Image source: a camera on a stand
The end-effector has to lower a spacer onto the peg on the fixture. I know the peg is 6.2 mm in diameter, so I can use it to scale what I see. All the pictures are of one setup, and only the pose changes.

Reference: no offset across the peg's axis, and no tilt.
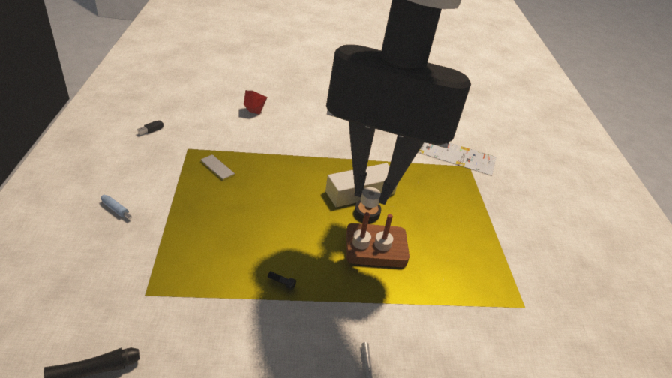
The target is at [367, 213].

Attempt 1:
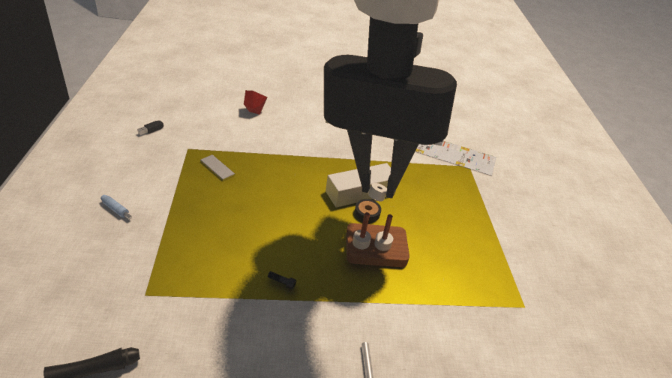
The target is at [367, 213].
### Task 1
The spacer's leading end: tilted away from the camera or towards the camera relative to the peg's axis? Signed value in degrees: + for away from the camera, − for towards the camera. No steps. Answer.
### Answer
-14.7

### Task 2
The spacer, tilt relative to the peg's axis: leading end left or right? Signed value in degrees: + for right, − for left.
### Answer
-11.7
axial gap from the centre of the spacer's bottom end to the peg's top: 3.5 mm

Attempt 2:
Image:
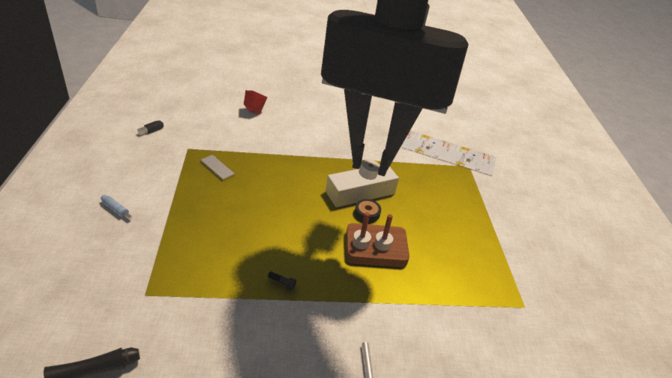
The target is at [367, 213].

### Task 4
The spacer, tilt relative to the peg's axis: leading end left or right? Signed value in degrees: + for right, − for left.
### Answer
-7.4
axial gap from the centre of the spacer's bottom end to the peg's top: 49.8 mm

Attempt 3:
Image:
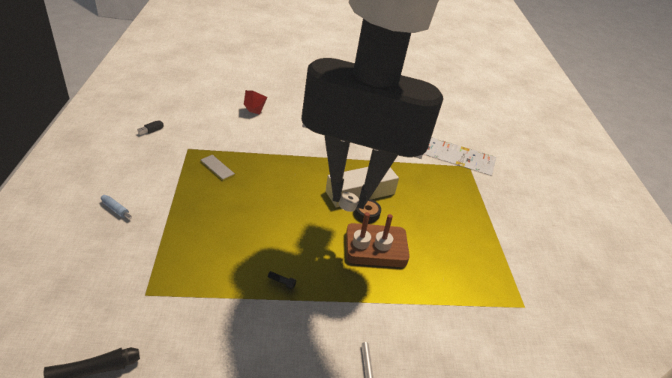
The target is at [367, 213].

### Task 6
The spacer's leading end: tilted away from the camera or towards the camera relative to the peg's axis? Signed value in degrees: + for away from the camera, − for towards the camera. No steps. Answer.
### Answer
-9.8

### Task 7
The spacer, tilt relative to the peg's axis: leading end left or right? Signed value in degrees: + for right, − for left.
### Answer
-12.7
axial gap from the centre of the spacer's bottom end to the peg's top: 2.9 mm

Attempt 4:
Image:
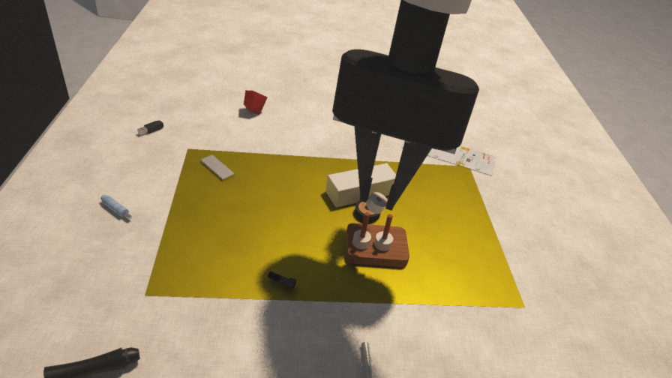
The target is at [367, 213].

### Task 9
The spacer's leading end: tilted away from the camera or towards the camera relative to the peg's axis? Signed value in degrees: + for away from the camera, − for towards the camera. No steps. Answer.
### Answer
1.7

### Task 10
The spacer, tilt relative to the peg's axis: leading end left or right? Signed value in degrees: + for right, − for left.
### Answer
-16.9
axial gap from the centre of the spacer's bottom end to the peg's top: 18.4 mm

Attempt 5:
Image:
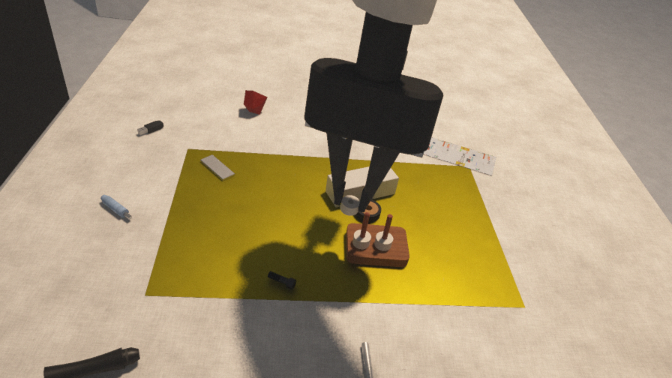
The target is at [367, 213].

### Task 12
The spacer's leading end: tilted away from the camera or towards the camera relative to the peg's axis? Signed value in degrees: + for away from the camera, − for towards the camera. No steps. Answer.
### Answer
2.9

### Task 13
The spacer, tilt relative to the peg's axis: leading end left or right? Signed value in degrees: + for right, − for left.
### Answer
-2.4
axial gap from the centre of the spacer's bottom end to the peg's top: 0.8 mm

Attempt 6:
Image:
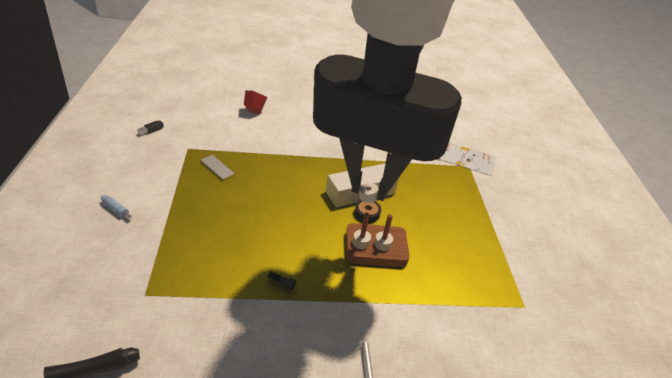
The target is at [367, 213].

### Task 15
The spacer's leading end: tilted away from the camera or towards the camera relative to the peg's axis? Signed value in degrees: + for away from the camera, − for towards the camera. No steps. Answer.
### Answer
0.0

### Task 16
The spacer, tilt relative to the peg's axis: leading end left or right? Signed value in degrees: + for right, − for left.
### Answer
11.1
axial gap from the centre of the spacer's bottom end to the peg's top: 22.9 mm

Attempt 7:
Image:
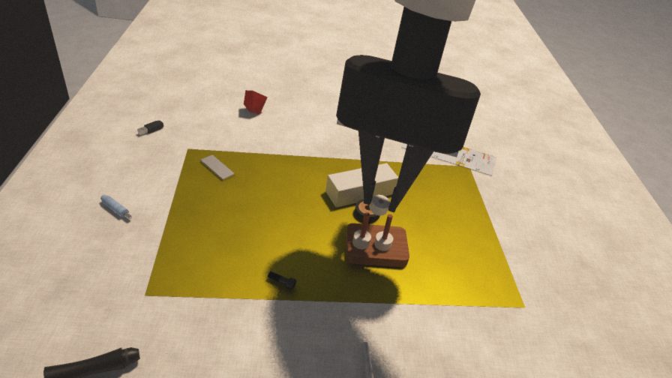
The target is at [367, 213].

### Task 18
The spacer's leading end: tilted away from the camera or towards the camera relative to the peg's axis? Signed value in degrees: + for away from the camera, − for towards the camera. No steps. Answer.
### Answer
2.7

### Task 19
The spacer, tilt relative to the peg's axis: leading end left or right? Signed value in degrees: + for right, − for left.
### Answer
-5.4
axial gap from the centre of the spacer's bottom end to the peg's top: 10.3 mm
